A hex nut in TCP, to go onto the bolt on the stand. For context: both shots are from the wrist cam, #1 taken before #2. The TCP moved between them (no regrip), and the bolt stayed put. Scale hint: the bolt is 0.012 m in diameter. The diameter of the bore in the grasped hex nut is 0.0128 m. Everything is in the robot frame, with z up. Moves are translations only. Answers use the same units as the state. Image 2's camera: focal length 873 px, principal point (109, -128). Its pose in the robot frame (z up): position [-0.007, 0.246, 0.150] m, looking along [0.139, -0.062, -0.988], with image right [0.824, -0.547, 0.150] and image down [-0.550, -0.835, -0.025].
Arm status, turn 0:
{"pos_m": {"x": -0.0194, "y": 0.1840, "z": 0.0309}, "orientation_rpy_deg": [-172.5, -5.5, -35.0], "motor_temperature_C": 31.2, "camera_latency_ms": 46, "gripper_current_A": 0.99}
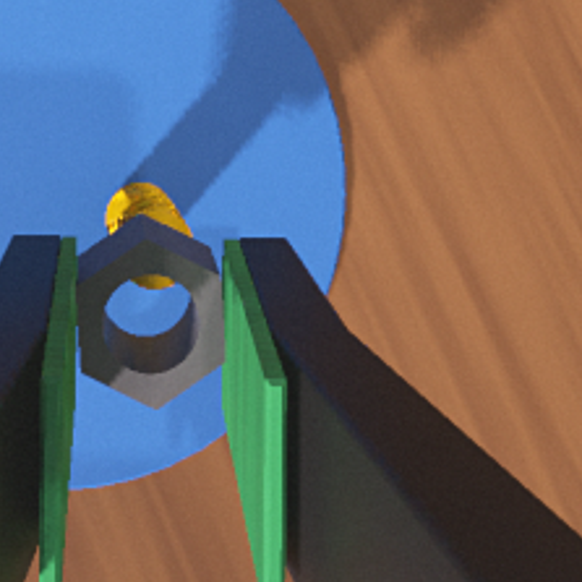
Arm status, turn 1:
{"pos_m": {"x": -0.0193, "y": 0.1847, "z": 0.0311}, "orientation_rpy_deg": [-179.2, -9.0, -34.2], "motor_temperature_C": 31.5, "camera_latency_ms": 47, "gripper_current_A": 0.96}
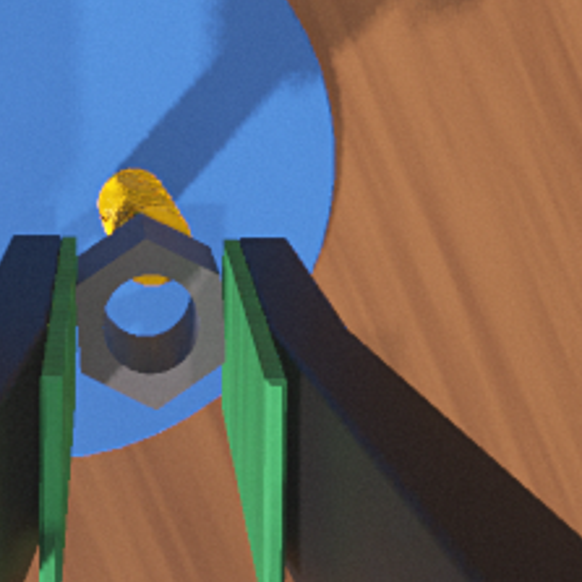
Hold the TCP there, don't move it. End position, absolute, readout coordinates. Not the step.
{"x": -0.0193, "y": 0.1847, "z": 0.0311}
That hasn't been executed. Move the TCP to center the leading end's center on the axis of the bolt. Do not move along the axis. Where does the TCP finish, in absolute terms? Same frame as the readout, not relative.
{"x": -0.0151, "y": 0.1872, "z": 0.0311}
